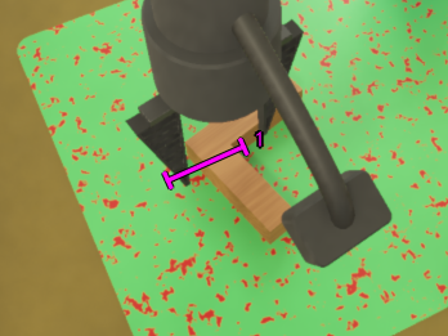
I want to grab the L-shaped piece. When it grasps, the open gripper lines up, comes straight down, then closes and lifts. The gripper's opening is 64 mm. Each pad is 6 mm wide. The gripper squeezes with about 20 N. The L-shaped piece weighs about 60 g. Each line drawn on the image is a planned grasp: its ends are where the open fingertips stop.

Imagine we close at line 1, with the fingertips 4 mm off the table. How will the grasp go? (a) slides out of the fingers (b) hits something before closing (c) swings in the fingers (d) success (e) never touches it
b
